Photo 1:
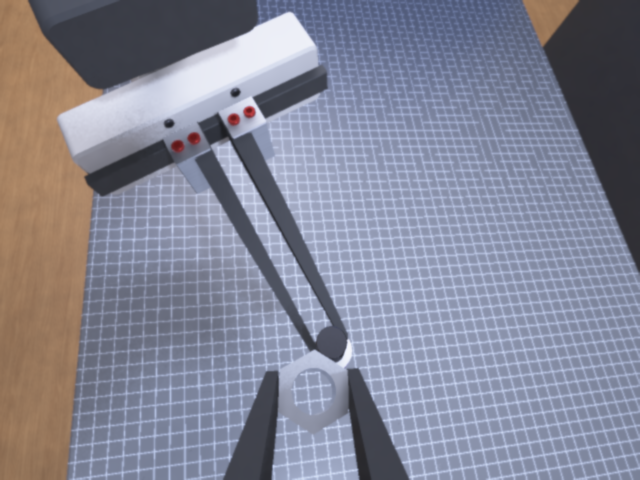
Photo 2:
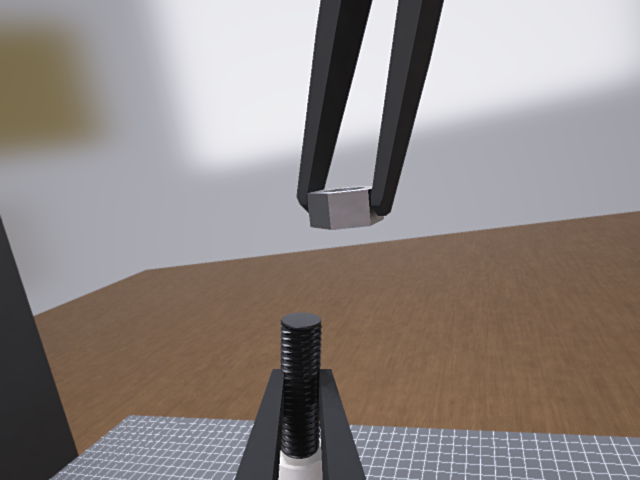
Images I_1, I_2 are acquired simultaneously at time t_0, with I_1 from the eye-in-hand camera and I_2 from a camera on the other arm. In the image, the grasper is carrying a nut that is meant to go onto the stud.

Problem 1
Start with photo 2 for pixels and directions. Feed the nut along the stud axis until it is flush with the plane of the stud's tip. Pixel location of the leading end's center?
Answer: [344, 305]
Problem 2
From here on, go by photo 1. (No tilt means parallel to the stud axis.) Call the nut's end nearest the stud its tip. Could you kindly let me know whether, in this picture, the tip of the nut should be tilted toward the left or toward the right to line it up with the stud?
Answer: The tip should be tilted toward the right.
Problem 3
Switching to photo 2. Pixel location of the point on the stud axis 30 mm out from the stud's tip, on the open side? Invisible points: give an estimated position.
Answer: [302, 213]
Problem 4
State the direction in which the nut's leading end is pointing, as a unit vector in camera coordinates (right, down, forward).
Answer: [0.10, 0.98, 0.18]
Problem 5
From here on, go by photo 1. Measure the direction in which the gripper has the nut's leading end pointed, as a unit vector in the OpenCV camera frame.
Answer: [-0.08, 0.37, 0.93]
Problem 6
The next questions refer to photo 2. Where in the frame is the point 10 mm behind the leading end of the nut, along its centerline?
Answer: [344, 190]
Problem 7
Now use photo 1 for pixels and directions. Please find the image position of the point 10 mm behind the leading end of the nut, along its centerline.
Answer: [313, 390]
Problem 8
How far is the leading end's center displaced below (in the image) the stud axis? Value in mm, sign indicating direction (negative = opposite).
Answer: 17.0
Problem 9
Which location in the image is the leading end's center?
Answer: [311, 392]
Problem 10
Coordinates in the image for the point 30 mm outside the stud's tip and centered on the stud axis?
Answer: [331, 332]
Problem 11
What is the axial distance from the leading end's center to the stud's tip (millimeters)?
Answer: 25.6 mm
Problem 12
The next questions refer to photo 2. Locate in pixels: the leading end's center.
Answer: [347, 223]
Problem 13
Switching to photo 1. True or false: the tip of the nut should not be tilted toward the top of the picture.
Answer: False
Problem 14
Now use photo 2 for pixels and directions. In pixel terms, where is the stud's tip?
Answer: [301, 319]
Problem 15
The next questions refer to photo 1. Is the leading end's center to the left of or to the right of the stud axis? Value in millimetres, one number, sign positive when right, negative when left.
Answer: -5.9
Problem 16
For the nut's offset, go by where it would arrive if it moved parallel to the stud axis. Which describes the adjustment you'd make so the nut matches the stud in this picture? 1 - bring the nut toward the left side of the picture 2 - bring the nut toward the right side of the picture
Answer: 2
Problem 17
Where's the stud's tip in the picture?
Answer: [331, 342]
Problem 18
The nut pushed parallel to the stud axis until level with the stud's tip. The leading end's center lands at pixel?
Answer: [315, 391]
